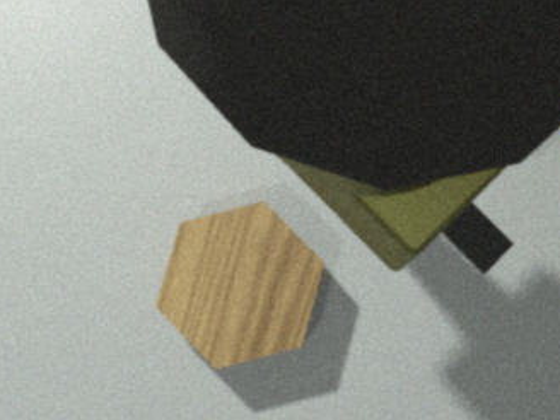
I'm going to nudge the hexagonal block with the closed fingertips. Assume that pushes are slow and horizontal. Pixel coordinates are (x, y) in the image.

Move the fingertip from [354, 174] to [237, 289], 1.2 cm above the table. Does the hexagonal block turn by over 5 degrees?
No
